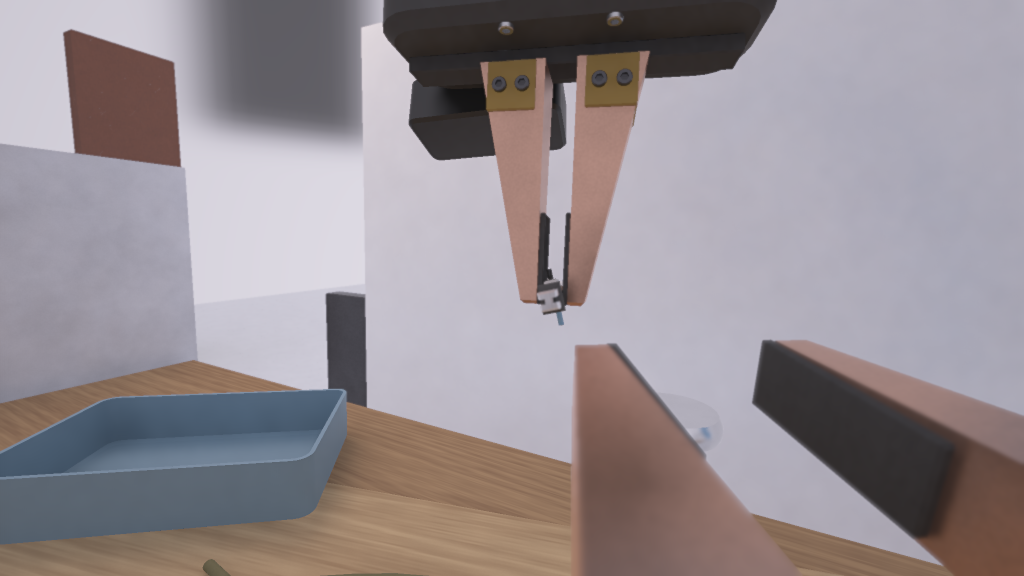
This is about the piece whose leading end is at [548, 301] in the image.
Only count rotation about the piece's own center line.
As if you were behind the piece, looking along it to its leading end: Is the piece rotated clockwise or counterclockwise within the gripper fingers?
clockwise

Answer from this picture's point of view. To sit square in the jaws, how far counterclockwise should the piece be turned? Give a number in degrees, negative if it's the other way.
-14
